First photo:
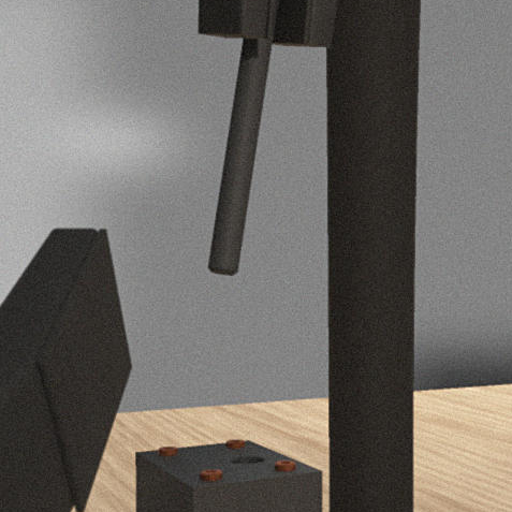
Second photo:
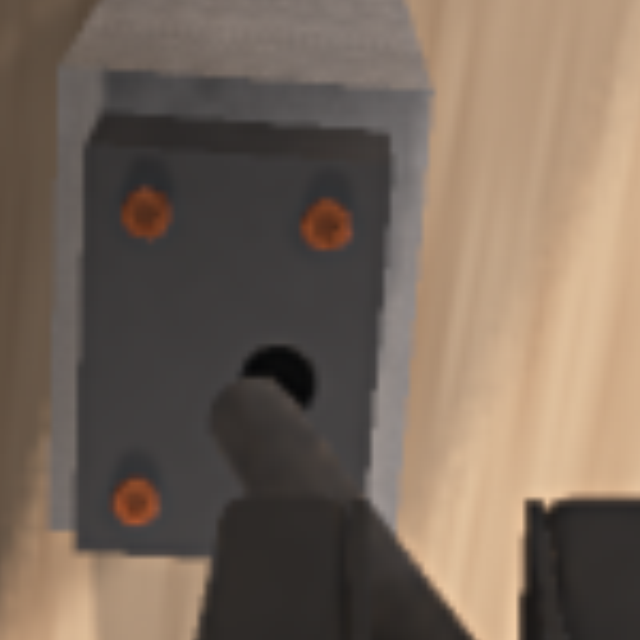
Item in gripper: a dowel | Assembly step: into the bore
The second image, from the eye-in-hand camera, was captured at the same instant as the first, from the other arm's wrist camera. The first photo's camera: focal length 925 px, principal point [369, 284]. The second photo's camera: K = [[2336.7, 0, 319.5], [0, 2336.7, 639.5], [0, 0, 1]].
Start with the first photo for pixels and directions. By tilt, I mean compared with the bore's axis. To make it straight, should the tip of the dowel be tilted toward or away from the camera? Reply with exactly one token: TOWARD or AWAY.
AWAY
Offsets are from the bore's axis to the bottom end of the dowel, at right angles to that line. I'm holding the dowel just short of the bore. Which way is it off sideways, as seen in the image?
Left.
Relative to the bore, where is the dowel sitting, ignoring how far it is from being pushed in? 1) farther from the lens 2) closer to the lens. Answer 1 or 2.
1
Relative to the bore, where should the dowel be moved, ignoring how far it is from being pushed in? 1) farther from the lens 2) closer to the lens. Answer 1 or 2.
2
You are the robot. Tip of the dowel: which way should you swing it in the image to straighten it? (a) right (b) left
a
